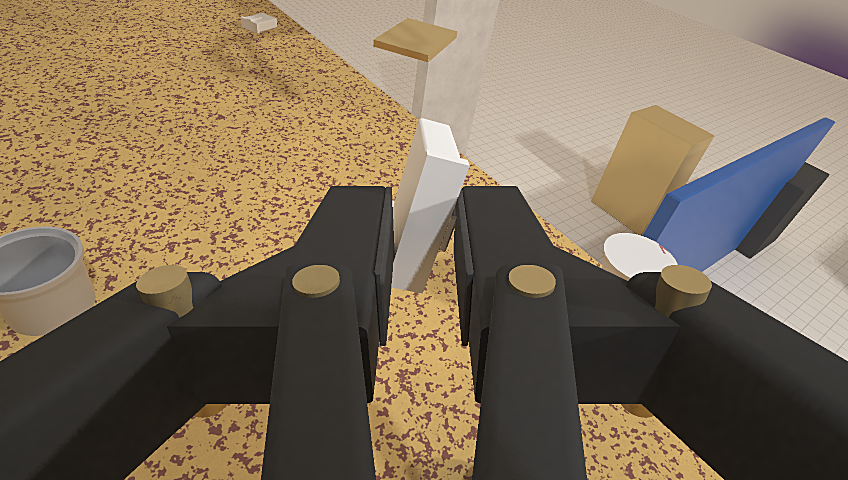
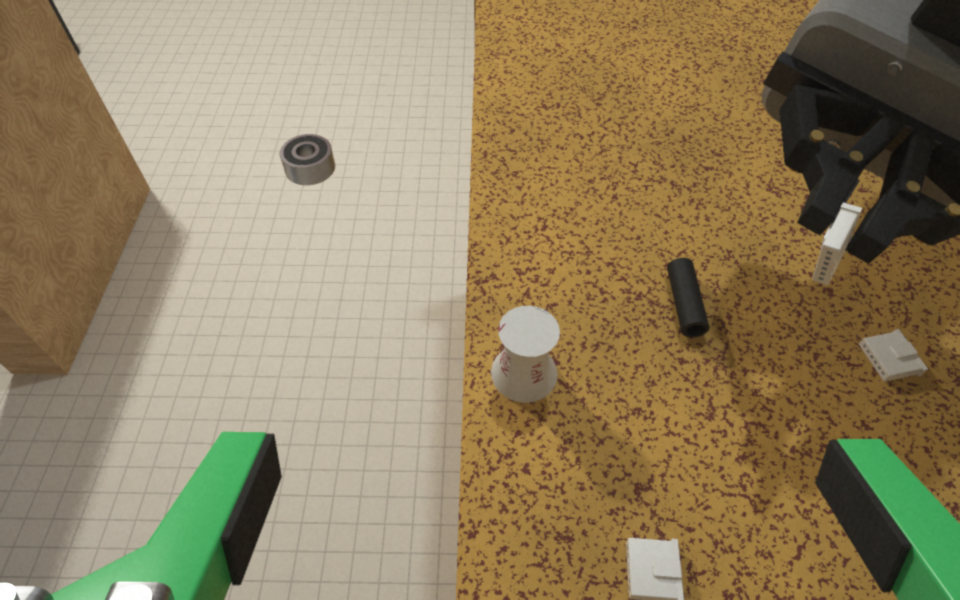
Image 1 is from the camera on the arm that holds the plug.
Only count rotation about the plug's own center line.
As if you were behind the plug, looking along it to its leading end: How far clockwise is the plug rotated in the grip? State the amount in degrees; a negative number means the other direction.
+17
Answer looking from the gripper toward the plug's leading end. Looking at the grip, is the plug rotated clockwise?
Yes
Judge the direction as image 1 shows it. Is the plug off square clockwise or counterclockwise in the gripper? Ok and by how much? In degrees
17 degrees clockwise
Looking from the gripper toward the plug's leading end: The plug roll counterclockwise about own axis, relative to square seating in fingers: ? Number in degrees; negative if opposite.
-17
